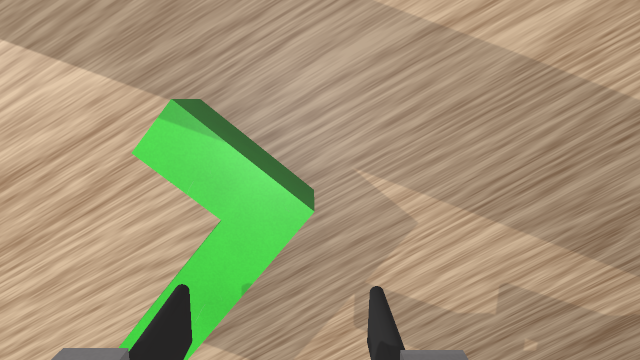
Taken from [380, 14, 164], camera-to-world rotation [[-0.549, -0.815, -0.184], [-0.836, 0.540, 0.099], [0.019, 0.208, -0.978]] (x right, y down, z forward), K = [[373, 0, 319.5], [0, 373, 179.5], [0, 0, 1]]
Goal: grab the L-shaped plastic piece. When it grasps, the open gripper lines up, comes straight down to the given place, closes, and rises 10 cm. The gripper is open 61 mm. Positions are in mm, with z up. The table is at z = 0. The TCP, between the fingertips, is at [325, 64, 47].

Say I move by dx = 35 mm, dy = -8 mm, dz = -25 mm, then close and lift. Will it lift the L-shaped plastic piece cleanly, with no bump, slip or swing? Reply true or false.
true

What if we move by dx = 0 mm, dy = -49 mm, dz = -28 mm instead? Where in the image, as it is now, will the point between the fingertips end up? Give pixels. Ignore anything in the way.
[386, 215]

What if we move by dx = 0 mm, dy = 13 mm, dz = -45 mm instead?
[265, 274]
